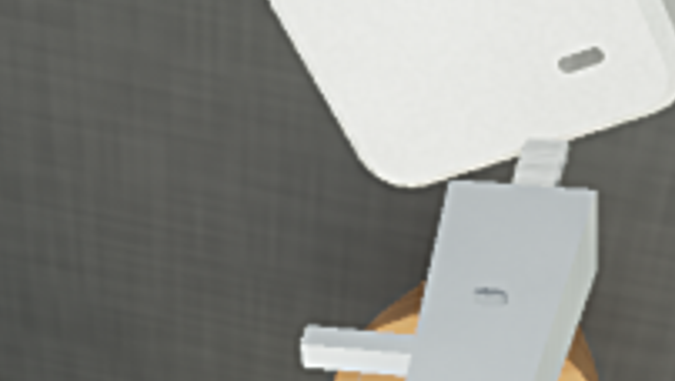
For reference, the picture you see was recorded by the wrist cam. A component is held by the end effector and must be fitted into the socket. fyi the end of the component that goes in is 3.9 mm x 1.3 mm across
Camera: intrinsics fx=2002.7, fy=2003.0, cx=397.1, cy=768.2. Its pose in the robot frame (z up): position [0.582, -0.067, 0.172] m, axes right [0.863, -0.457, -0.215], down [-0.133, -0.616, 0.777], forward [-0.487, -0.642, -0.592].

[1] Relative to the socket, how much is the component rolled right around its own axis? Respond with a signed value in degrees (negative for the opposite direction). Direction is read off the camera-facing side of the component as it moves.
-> +24

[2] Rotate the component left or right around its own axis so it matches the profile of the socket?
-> Left

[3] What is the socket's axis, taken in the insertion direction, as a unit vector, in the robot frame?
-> [0.00, 0.00, -1.00]

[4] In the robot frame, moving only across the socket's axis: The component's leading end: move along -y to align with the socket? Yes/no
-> No

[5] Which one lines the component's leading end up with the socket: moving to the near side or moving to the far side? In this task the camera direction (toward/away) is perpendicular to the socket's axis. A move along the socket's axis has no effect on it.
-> Near side

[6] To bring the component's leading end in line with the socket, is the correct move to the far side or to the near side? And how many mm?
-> Near side, 1.8 mm

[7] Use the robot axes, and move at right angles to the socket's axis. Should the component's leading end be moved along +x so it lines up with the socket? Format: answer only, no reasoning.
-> Yes

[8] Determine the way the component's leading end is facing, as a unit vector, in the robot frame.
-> [0.01, 0.01, -1.00]
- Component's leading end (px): [546, 144]
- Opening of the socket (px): [581, 60]
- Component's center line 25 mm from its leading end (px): [491, 339]
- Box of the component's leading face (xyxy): [524, 137, 569, 152]
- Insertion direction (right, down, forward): [0.21, -0.78, 0.59]
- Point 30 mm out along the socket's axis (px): [519, 277]
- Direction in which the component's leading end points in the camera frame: [0.22, -0.78, 0.58]
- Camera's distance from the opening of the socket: 18.6 cm
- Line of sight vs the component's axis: 37 degrees
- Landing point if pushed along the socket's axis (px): [566, 75]
